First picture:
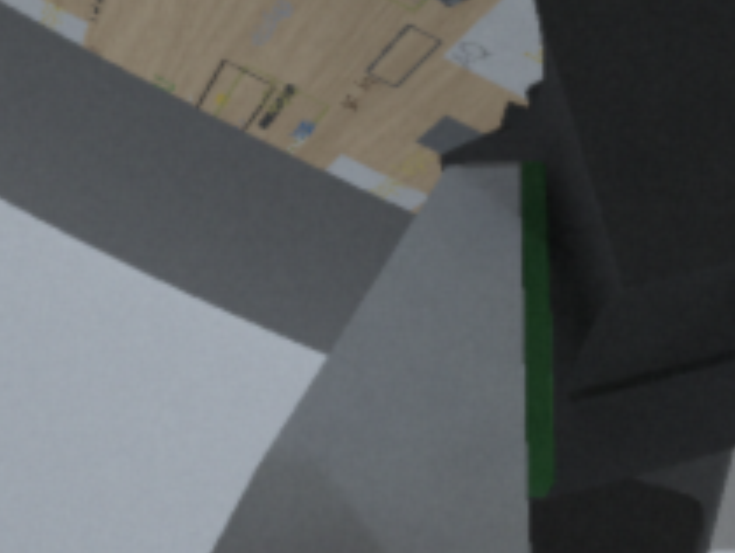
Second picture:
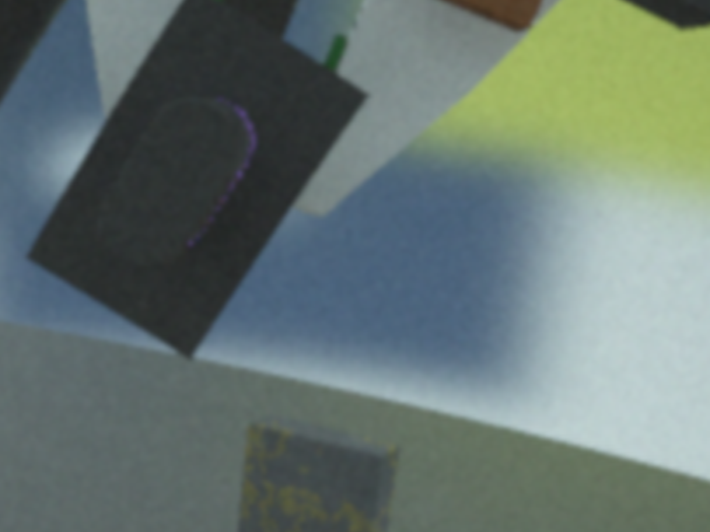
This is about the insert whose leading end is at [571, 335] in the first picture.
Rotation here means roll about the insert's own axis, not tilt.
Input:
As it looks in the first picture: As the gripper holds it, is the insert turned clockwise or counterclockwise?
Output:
Counterclockwise

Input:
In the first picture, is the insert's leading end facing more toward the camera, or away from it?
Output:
Away

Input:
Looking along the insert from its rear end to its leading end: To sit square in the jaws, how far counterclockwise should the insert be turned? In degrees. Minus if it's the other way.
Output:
-13

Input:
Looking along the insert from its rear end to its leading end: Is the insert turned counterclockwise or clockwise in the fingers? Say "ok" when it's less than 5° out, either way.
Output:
Counterclockwise
